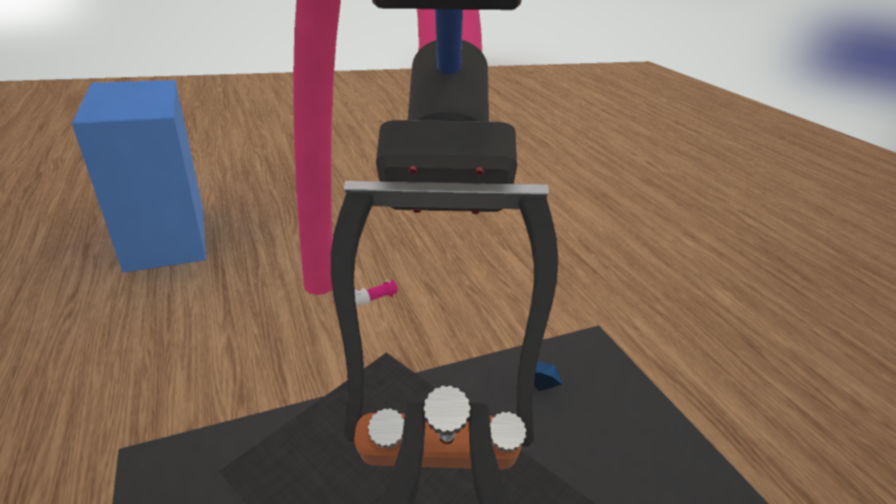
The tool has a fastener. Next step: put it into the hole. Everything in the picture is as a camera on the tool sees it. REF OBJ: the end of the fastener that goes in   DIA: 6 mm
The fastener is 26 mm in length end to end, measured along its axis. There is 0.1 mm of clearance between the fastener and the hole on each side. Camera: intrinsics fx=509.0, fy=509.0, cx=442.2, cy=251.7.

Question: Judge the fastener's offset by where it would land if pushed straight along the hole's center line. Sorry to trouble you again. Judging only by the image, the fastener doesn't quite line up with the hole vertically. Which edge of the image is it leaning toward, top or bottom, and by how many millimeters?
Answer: Bottom, 7.2 mm
